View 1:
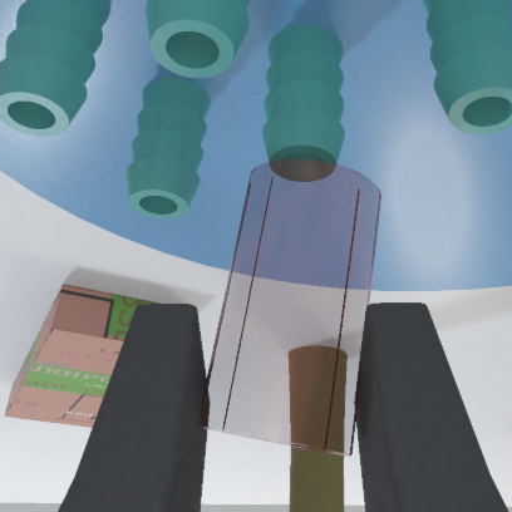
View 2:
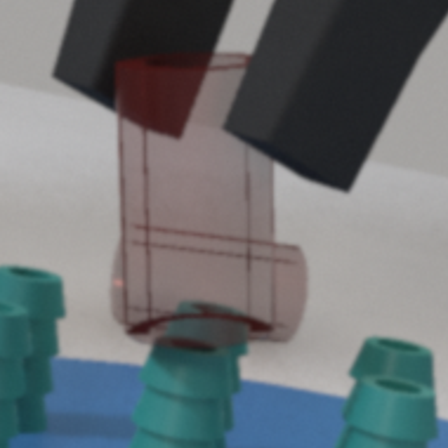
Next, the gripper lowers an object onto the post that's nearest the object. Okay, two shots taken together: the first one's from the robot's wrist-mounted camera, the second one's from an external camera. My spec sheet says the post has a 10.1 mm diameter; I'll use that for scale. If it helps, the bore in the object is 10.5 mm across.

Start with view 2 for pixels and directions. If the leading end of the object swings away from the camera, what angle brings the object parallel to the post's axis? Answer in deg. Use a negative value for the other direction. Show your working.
If it were straight, the object would be seen about 78° from end-on
It's seen about 76° from end-on
Its back end leans 78 - 76 = 2° toward the camera, so its leading end points away from the camera
Answer: -2
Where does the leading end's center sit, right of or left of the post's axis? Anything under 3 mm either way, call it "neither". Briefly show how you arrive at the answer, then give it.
Leading end at [199, 330], post at [192, 345]
Gap along the axis ≈ 2.2 mm
Pushed straight on, it lands at [196, 350]
Its miss has a component of 4.3 px right
Scale that way ≈ 9.61 px/mm
Offset = 4.3 / 9.61 = 0.4 mm
Answer: neither
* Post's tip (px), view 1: [302, 164]
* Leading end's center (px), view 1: [315, 187]
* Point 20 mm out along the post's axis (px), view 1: [298, 330]
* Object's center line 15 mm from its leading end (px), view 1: [294, 313]
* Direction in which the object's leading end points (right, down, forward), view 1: [0.17, -0.89, 0.43]
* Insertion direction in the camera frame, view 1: [0.04, -0.82, 0.57]
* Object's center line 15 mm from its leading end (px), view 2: [196, 187]
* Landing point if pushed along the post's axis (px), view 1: [315, 171]
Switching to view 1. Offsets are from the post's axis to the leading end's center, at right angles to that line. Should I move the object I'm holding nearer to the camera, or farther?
I should move it nearer.
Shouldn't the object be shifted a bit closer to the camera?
Yes
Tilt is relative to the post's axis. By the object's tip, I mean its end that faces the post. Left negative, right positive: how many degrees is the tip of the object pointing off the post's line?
8°
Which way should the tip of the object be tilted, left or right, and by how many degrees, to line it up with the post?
Left, 8 degrees
